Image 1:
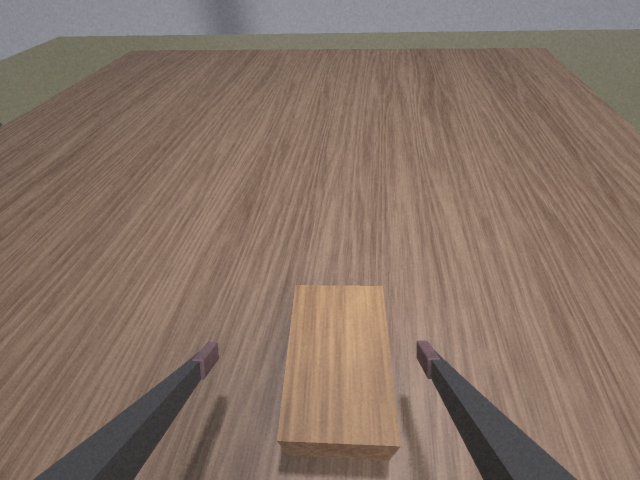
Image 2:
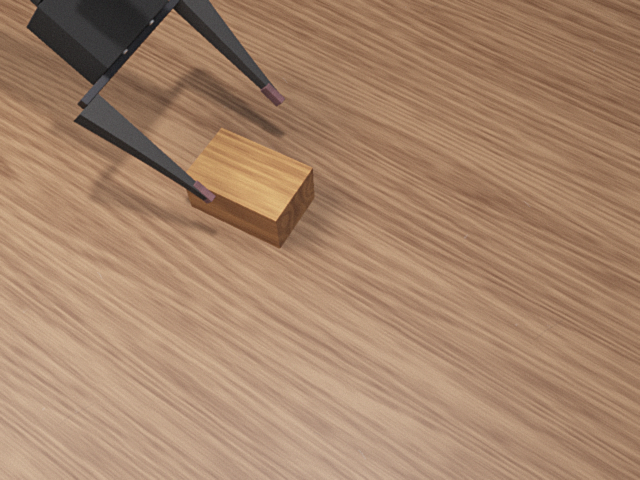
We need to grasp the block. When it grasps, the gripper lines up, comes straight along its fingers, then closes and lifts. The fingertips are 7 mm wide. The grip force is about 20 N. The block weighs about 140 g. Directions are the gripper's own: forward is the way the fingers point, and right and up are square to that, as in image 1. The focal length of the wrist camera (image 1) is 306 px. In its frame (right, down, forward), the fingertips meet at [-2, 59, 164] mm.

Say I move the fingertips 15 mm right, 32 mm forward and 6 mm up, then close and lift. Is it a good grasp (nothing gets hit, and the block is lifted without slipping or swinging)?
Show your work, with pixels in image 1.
Open fingertips: [260, 316] and [427, 314]
Their height above the table: 42 mm
Way in: clear.
The fingers overlap it by 7 mm from their tips.
Width at the pads: 59 mm
Once gripped, the pads press on it head-on.
Weight: about 140 g
Center of mass: [338, 365]
The pads can hold that.
Answer: Yes.

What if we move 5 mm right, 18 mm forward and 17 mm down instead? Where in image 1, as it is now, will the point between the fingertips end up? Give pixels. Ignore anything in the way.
[326, 361]

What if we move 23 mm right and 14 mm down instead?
[359, 374]

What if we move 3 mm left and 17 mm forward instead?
[312, 335]

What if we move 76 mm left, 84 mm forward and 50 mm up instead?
[224, 240]
